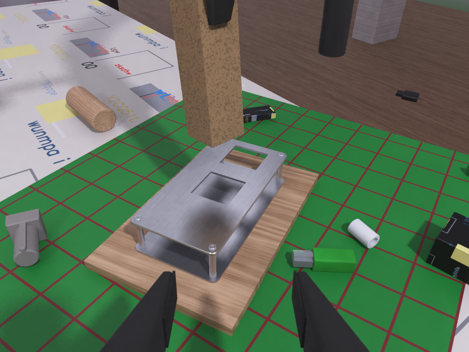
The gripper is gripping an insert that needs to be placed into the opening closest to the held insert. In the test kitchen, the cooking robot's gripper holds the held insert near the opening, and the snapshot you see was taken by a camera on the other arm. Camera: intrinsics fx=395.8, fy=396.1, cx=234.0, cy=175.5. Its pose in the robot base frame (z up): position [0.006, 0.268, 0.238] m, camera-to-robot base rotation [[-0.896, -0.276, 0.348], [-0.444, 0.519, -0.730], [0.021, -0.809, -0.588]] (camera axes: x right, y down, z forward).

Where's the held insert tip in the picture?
(215, 134)
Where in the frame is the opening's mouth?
(218, 187)
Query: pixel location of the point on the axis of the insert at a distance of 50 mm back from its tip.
(209, 71)
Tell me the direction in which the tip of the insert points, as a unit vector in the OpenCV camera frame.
[0.06, 0.85, 0.53]
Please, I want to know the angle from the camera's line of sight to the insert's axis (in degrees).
64 deg
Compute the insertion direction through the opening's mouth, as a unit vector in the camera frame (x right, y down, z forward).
[-0.02, 0.81, 0.59]
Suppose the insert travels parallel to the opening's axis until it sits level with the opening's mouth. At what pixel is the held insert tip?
(216, 180)
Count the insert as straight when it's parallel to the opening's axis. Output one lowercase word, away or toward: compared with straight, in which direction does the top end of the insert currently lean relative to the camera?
away
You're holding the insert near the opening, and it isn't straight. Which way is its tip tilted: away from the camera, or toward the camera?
toward
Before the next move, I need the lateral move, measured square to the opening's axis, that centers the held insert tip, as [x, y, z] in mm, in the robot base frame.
[-6.8, 7.7, 0.0]
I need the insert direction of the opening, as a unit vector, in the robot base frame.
[0.00, 0.00, -1.00]
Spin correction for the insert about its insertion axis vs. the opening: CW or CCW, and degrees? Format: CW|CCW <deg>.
CCW 22
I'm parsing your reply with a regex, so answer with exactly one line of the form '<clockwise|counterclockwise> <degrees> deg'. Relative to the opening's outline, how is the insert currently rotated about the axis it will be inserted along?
clockwise 22 deg
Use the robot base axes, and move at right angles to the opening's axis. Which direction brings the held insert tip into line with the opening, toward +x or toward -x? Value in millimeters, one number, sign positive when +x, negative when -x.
-6.8
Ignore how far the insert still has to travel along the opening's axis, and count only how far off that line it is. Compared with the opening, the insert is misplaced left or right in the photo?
Left
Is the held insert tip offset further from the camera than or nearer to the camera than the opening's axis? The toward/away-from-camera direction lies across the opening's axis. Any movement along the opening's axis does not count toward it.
Further
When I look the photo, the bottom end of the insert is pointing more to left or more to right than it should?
right
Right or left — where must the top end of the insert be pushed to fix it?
It must be pushed to the right.
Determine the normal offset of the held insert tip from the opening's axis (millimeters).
10.2 mm
